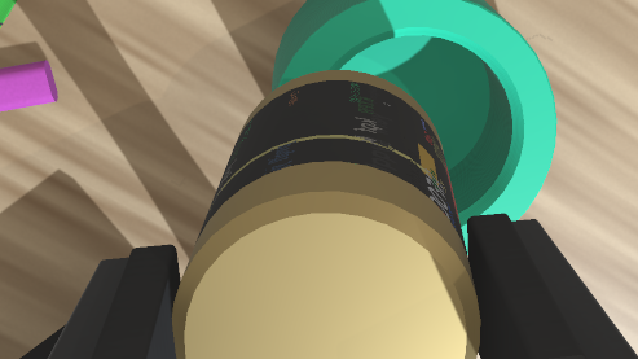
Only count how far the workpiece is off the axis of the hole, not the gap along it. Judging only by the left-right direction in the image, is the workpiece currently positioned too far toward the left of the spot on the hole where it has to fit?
Yes
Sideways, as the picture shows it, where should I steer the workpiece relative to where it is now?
Further right
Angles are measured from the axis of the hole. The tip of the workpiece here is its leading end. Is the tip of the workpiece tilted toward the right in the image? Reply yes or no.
yes
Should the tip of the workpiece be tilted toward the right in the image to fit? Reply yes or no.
no
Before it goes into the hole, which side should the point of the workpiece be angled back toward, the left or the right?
It should be angled back toward the left.
